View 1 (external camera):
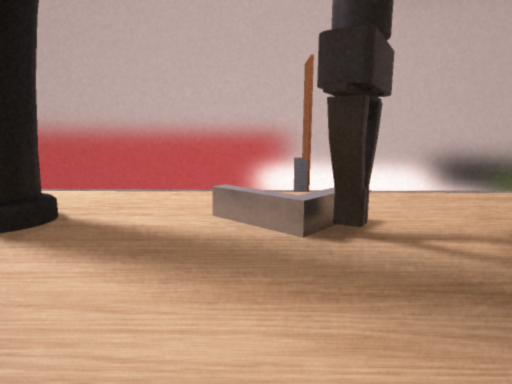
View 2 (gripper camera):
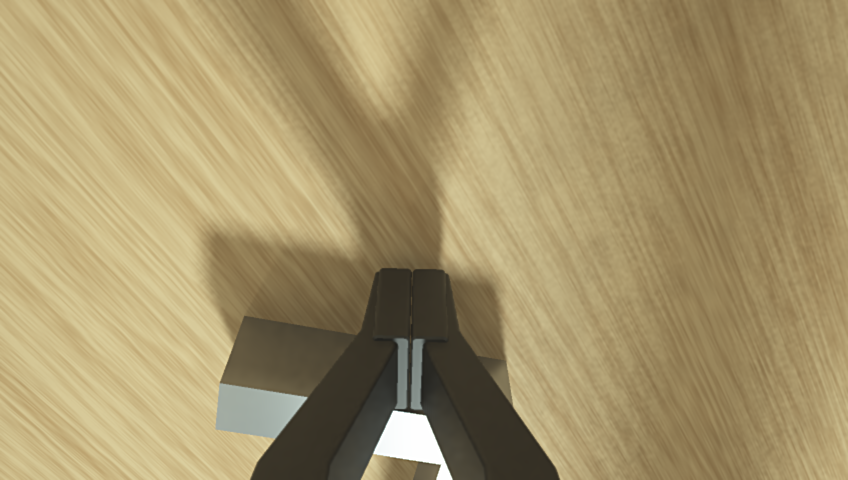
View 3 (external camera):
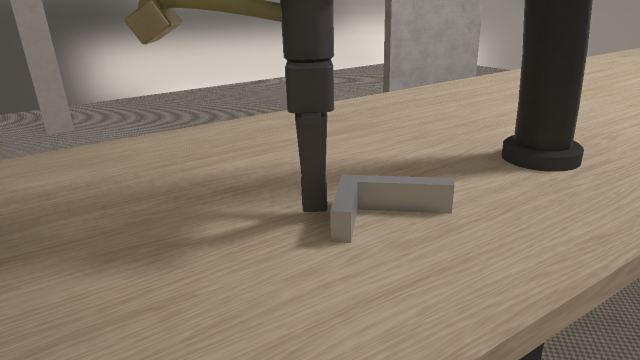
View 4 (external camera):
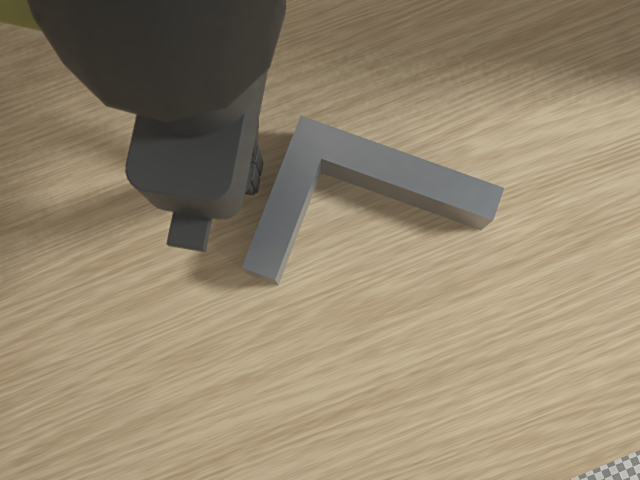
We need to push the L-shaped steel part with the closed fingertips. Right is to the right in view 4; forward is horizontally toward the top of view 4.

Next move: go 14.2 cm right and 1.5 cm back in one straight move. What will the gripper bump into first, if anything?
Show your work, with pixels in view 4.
Path of the gripper's tip: [238, 173] to [512, 202]
Height above the table: 0.9 cm to 0.9 cm
After 1.0 cm, a finger hits the L-shaped steel part at [274, 185].
Answer: The L-shaped steel part
